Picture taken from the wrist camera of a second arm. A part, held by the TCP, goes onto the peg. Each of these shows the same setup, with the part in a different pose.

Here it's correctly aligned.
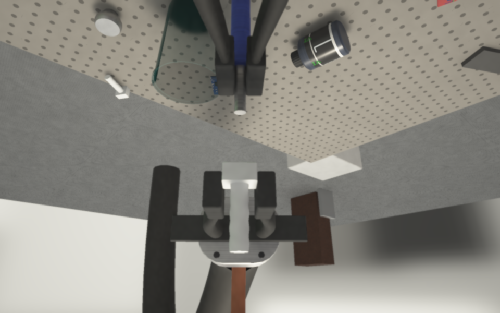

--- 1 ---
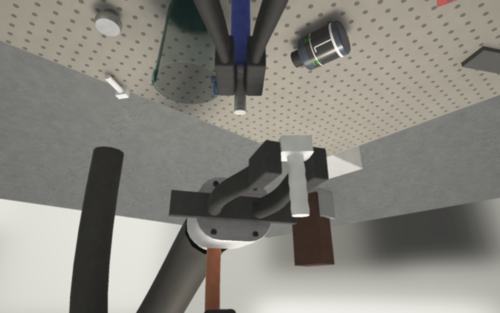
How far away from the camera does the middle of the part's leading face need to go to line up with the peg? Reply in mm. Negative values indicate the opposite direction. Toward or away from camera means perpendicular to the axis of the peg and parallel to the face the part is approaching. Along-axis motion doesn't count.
-9.5
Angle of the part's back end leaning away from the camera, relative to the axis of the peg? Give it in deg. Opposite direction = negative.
2
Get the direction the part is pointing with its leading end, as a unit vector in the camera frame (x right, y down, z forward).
[-0.03, -0.94, 0.35]

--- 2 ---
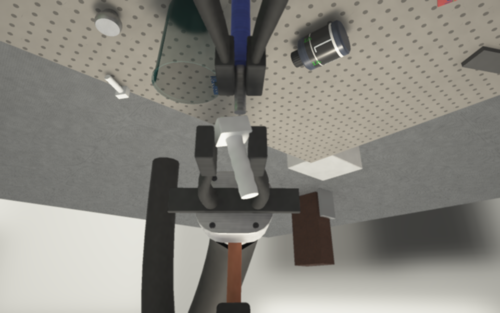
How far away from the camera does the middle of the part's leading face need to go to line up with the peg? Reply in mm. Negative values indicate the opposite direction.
0.1
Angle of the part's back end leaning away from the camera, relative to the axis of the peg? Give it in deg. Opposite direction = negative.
-1
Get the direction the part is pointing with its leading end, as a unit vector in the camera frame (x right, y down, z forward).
[-0.26, -0.89, 0.36]
